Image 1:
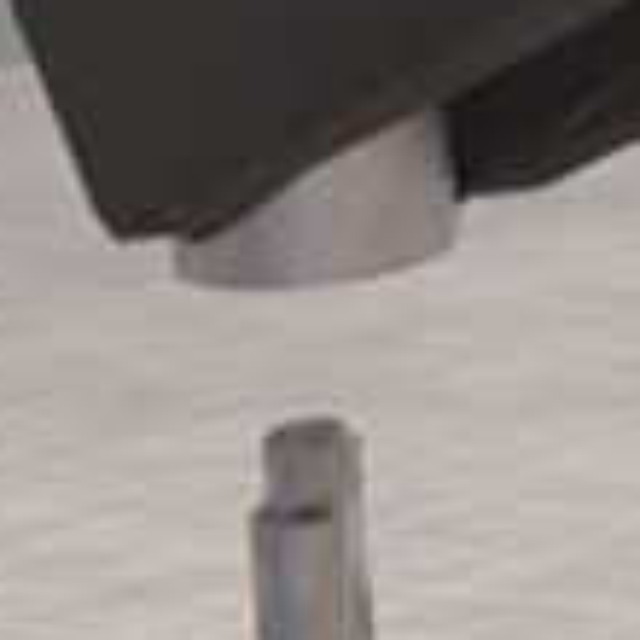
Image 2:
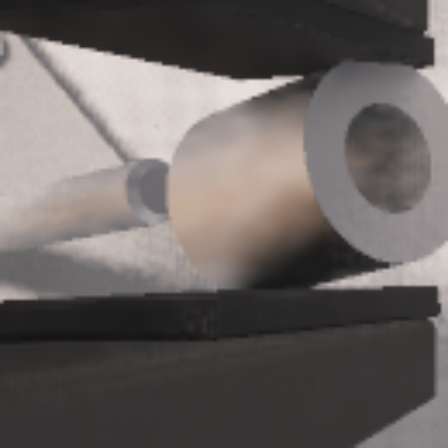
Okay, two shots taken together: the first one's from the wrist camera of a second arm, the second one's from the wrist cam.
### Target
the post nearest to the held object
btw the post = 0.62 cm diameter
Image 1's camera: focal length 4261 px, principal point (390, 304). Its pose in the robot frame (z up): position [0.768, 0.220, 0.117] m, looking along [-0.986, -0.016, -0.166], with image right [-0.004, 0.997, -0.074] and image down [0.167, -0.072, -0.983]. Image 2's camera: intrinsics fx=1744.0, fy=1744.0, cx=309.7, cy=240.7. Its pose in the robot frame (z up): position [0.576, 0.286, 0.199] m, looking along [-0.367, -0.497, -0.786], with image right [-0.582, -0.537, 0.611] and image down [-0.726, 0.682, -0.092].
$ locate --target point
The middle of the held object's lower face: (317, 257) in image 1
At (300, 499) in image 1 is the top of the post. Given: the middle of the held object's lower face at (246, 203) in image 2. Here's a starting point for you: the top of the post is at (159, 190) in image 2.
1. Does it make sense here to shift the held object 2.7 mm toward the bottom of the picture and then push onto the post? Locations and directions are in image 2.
Not yet. That move goes the wrong way. Swing the held object's tail end 4° toward the bottom of the picture, pivoting on its leading end. Move the held object 2.7 mm toward the top of the picture. Then slide it straight on.
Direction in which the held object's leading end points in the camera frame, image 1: [0.13, 0.97, 0.22]
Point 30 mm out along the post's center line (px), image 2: (368, 145)
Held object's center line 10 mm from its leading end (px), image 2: (317, 180)
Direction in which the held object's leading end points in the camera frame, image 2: [-0.61, 0.17, 0.78]
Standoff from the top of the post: 13.6 mm
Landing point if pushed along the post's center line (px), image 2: (159, 220)
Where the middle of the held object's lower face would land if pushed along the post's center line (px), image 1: (335, 489)
